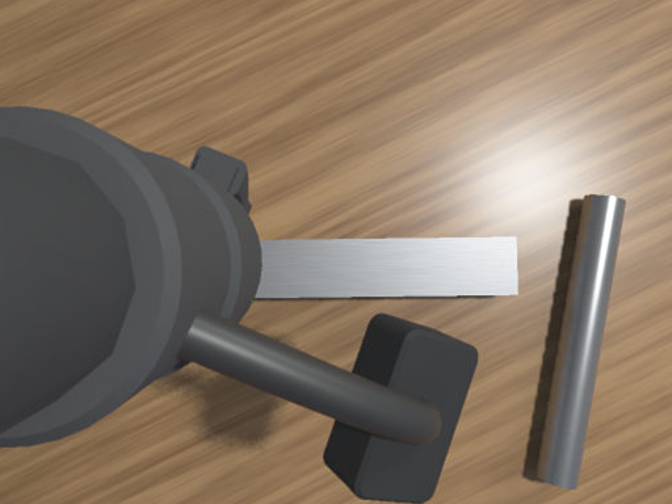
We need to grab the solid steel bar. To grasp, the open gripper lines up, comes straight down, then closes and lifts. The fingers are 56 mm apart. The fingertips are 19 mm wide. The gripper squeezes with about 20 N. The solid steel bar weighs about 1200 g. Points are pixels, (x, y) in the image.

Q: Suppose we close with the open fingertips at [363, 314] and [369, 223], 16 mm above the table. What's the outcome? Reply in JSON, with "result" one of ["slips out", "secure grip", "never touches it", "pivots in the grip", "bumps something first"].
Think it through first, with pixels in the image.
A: Way in: clear.
The fingers overlap it by 9 mm from their tips.
Width at the pads: 35 mm
Once gripped, the pads press on it head-on.
Weight: about 1200 g
Center of mass: [365, 267], 1 mm horizontally from the middle of where it's gripped
The pads can hold that.
Answer: {"result": "secure grip"}
